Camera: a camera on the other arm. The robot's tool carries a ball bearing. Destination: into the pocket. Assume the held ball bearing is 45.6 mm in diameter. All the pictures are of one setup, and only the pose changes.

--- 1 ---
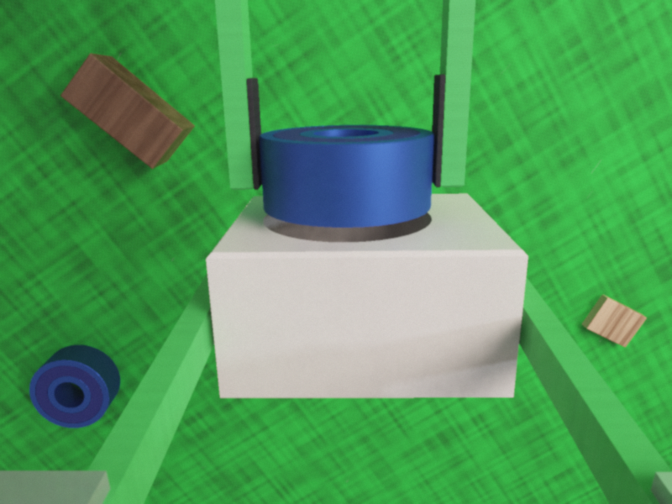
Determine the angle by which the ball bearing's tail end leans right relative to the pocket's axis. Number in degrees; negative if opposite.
0

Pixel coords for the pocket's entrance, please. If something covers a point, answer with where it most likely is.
(347, 217)

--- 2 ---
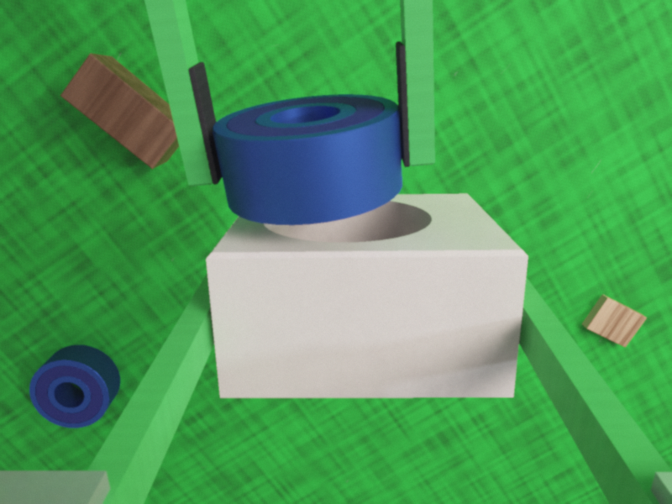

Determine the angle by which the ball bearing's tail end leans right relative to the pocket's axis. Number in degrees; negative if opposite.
-5

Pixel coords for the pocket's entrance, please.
(347, 217)

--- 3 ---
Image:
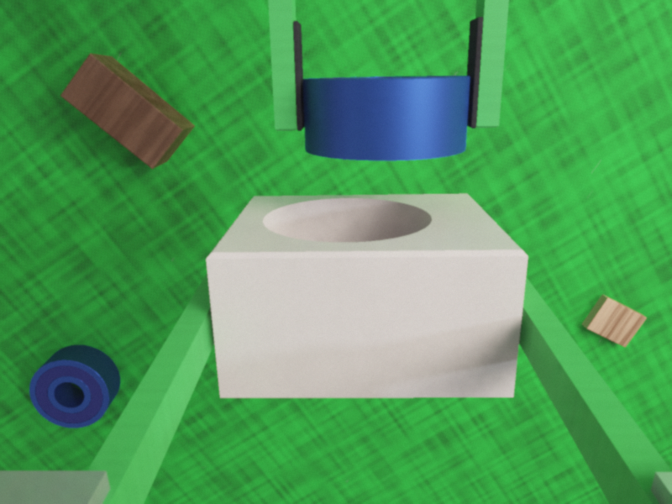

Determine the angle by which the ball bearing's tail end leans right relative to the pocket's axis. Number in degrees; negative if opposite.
0

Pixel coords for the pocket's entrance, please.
(347, 217)

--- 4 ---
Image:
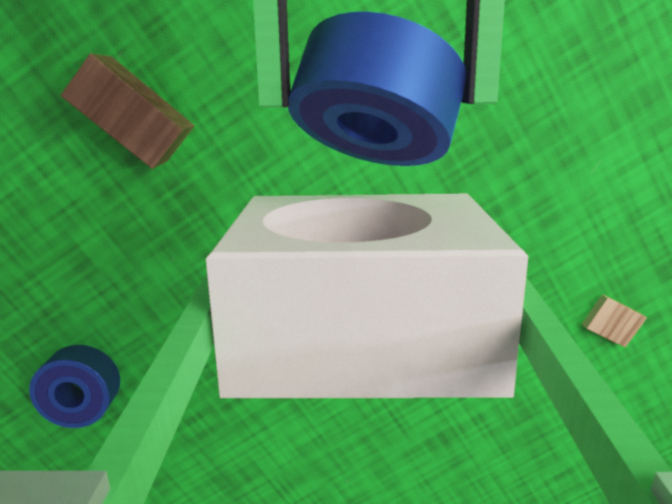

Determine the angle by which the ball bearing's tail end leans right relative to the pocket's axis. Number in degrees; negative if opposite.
16

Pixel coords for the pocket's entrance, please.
(347, 217)

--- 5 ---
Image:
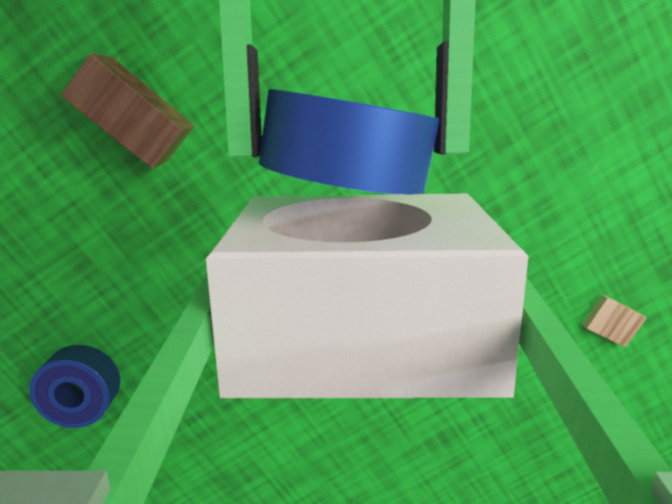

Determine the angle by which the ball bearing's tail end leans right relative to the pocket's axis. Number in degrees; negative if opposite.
11

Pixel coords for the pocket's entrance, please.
(347, 217)

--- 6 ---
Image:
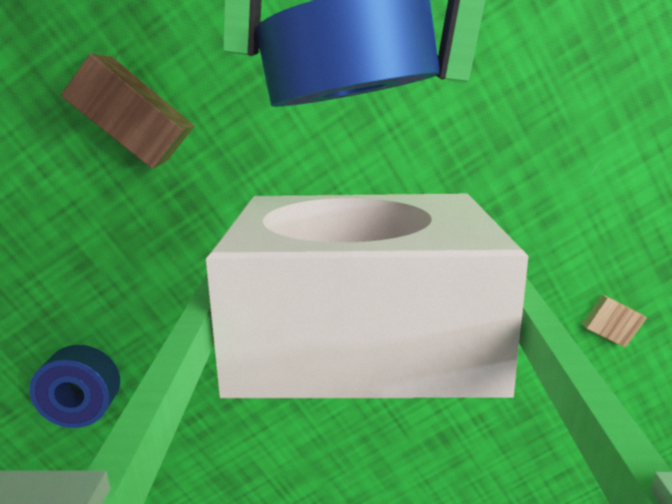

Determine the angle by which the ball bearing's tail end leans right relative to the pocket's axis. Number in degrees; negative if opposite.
-9

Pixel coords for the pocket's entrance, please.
(347, 217)

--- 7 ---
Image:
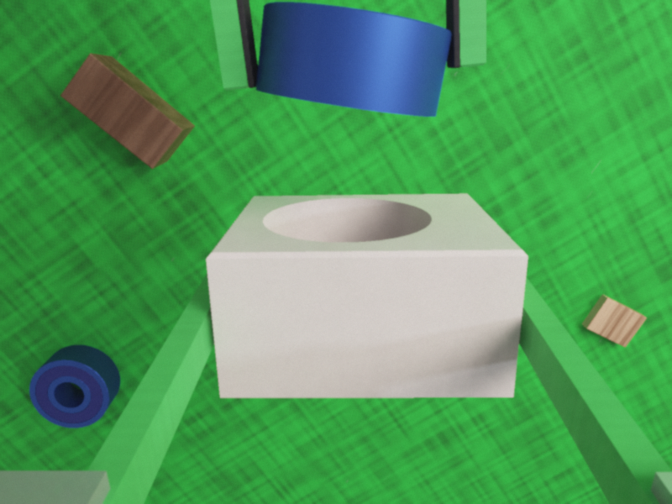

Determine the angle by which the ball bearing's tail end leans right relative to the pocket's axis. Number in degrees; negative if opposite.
9

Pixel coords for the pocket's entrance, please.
(347, 217)

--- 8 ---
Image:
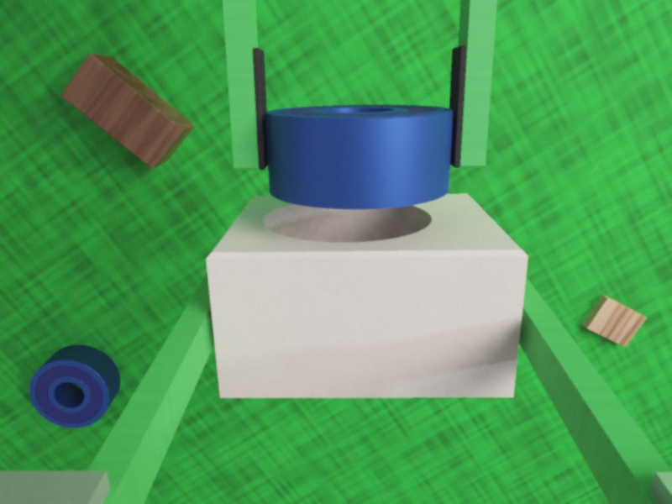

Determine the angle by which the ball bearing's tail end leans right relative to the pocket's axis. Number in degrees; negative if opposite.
0

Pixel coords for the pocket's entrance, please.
(347, 217)
